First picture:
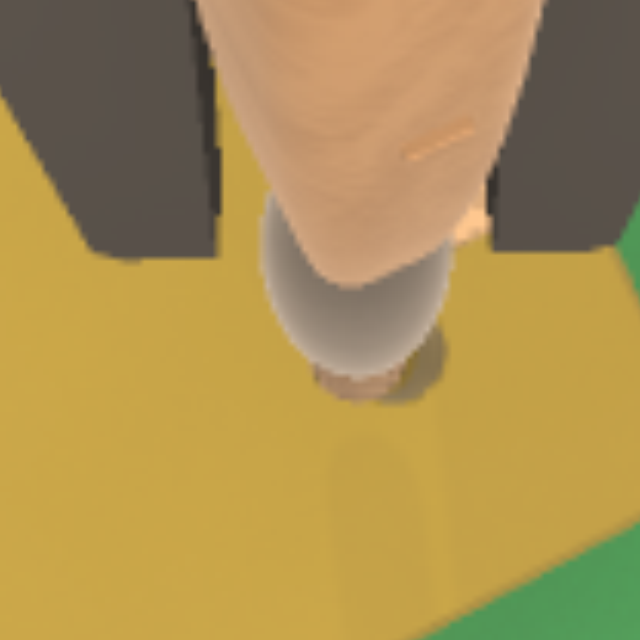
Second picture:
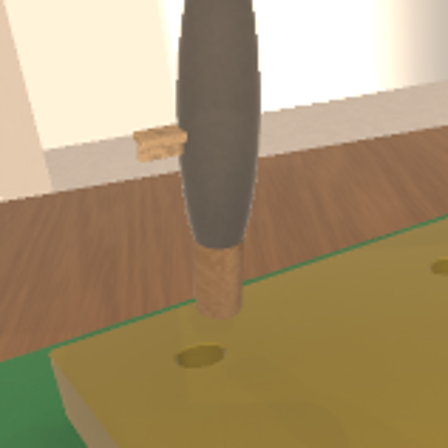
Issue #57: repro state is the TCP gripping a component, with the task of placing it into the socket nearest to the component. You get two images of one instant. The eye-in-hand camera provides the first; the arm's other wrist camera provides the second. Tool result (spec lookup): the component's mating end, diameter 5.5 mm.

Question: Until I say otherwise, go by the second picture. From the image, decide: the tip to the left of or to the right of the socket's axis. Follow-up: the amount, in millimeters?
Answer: 3 mm right
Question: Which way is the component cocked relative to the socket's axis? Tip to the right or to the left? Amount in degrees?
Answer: 8° left
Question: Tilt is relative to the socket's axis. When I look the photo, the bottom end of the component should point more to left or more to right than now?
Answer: right
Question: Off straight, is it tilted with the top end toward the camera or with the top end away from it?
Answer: Top toward
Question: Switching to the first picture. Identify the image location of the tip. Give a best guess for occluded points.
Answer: (357, 354)
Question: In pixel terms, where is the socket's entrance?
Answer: (395, 351)
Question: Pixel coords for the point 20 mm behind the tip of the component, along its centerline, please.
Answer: (356, 270)
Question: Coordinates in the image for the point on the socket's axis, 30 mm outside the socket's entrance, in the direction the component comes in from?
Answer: (517, 352)
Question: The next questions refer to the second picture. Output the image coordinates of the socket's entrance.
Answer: (200, 354)
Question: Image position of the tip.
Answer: (218, 306)
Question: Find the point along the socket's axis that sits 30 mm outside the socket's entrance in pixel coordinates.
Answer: (151, 88)
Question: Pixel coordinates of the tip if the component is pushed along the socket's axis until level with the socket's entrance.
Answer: (226, 351)
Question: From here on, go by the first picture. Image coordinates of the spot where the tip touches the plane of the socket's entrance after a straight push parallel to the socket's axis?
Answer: (342, 353)
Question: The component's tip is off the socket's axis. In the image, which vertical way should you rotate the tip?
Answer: Up
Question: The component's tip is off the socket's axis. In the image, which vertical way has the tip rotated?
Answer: Down
